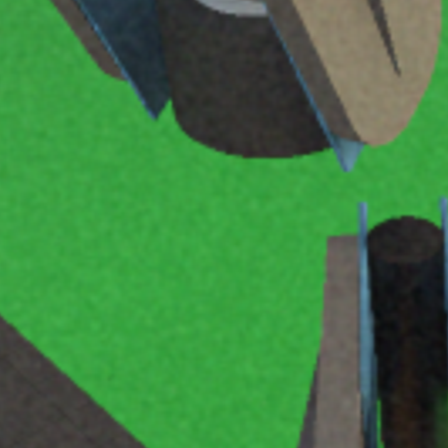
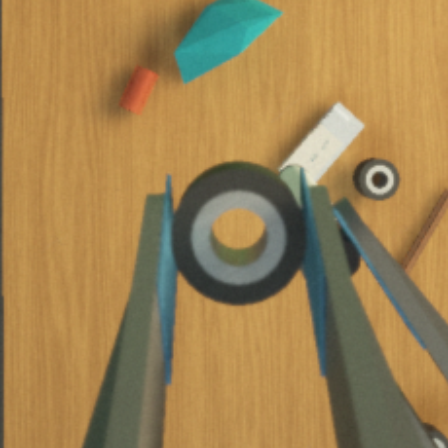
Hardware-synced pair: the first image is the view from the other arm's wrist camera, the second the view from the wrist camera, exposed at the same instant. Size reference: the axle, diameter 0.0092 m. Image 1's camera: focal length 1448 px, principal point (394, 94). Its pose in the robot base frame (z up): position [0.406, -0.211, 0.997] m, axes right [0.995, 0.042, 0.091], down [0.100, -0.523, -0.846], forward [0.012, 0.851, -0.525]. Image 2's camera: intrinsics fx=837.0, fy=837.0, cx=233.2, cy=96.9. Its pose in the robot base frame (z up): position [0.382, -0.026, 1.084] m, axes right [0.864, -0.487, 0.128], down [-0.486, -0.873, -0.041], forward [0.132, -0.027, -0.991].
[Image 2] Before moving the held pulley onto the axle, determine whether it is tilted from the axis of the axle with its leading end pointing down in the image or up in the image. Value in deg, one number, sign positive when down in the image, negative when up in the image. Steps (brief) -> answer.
Leading end at (238, 222)
10 mm back along its center line: (238, 230)
If it were straight, that would be at (238, 230)
The difference has a component of 0.1 px up in the image
At about 4.74 px/mm, that's 0.1 / 4.74 = 0.0 mm
Its tail end leans asin(0.0 / 10) = 0° that way
Answer: 0

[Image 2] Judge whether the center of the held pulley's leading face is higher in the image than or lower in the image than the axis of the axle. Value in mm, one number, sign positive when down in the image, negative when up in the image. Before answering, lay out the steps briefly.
Leading end at (238, 222), axle at (341, 260)
Gap along the axis ≈ 6.7 mm
Pushed straight on, it lands at (237, 217)
Its miss has a component of 43.0 px up in the image
Scale that way ≈ 4.32 px/mm
Offset = 43.0 / 4.32 = 10.0 mm
Answer: -10.0

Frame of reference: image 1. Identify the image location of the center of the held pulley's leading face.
(282, 101)

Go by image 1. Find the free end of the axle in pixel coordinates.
(404, 239)

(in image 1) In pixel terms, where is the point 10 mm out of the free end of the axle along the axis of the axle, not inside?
(400, 168)

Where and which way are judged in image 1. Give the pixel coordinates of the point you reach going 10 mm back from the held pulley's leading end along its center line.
(275, 32)

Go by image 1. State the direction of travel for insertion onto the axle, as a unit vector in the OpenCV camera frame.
[0.05, 0.85, 0.52]

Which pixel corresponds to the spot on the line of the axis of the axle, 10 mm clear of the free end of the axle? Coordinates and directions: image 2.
(347, 270)

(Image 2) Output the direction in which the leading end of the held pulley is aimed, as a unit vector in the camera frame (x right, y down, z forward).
[0.00, -0.03, 1.00]

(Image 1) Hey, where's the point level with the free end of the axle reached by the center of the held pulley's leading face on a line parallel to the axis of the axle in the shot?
(287, 145)
